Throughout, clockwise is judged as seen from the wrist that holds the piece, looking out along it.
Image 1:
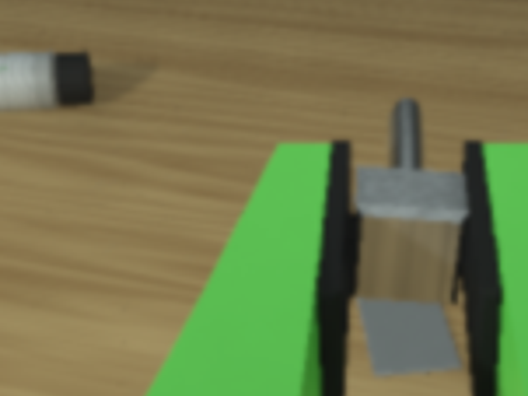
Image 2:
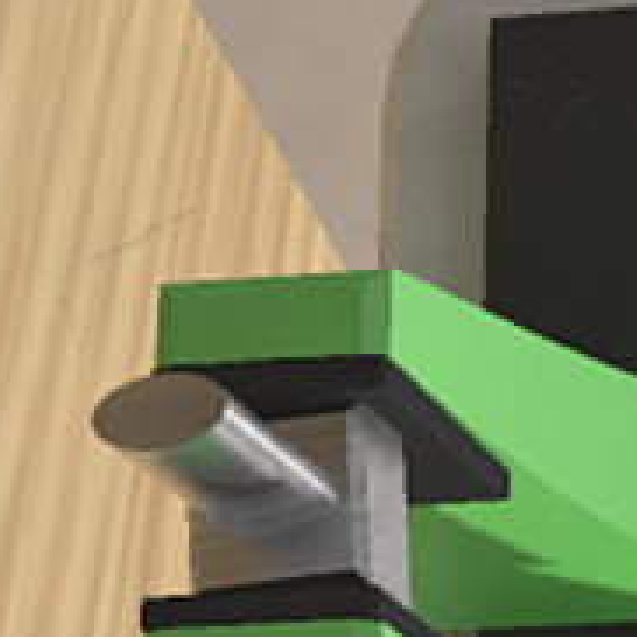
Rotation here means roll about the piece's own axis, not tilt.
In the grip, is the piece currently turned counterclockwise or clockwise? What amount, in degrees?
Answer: Clockwise, 4.5°
